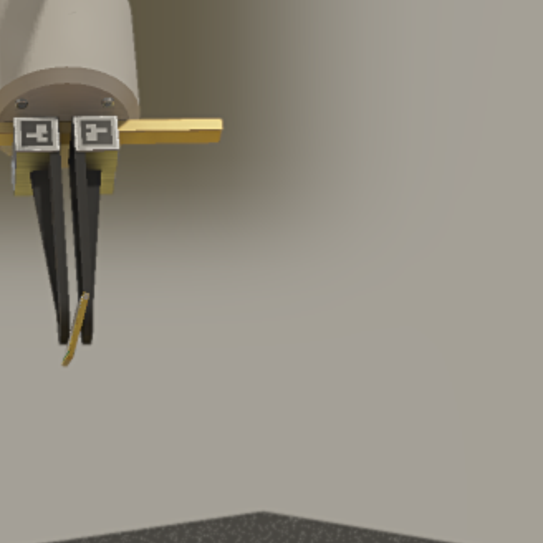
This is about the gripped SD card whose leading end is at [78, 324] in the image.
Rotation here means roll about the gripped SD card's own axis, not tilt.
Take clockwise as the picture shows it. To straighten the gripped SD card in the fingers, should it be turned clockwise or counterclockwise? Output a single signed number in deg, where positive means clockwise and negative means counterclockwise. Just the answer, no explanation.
-15.8
